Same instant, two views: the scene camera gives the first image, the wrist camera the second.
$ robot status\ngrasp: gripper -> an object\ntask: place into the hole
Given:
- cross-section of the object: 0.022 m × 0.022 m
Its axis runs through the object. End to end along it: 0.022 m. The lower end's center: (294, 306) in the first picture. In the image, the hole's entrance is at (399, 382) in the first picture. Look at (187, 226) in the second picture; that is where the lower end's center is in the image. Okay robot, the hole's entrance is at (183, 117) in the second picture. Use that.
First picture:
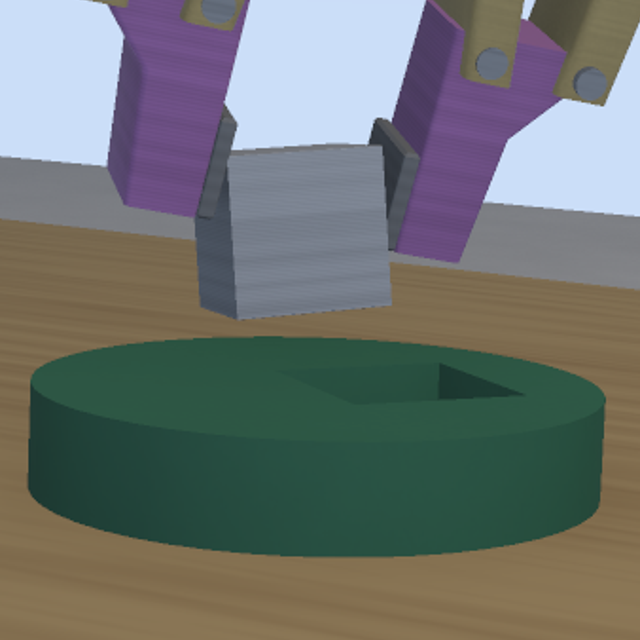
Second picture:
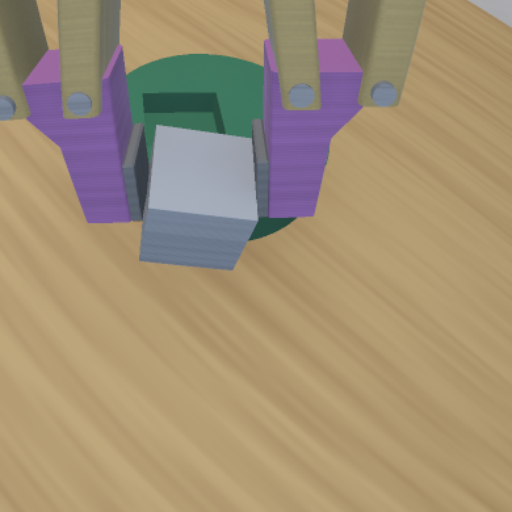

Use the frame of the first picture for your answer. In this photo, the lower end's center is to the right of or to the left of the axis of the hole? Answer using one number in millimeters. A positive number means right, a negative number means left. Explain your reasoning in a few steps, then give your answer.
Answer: Lower end at (294, 306), hole at (399, 382)
Gap along the axis ≈ 3.2 mm
Pushed straight in, it lands at (293, 328)
Its miss has a component of 107.9 px left
Scale that way ≈ 7.51 px/mm
Offset = 107.9 / 7.51 = 14.4 mm
Final answer: -14.4

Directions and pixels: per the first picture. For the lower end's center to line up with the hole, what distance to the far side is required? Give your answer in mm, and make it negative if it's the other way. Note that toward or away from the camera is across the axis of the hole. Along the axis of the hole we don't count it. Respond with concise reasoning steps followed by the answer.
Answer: The first picture: lower end at (294, 306), hole at (399, 382)
The second picture: lower end at (187, 226), hole at (183, 117)
Let g be the gap along the axis, d the offset away from the first picture's camera, and s the offset to the right in the first picture
s ≈ -14.4 mm
In the first picture it looks 10.1 mm out along the axis: 0.98 g + 0.18 d = 10.1
In the second picture it looks -25.8 mm out along the axis: 0.74 g - 0.65 d + 0.17 s = -25.8
Solving: g = 3.1 mm, d = 39.4 mm
Final answer: -39.4

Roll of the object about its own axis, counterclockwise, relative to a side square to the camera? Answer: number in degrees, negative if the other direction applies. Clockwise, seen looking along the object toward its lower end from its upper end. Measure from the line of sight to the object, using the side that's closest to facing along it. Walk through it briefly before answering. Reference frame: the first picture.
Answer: Across its lower end, its midline runs from (218, 313) to (368, 299)
Square to the camera, that would run from (216, 311) to (371, 301)
So it's rolled about 15° counterclockwise
Final answer: 15

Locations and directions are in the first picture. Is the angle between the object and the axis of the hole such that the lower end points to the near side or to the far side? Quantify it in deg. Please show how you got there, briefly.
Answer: If it were straight, the object would be seen about 82° from end-on
It's seen about 84° from end-on
Its upper end leans 84 - 82 = 2° to the far side, so its lower end points to the near side
Final answer: Near side, 2 deg

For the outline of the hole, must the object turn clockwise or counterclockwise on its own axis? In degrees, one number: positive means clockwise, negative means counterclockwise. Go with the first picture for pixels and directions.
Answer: -8
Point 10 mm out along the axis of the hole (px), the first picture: (402, 303)
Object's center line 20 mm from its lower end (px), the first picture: (285, 165)
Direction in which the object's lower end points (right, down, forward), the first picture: [0.05, 1.00, 0.07]
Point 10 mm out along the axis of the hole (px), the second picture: (186, 92)
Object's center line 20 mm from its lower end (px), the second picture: (202, 176)
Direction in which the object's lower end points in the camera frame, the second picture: [-0.25, 0.59, 0.77]
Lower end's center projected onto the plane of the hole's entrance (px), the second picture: (186, 233)

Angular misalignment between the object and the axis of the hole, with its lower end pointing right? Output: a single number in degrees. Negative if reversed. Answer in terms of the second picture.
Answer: -5
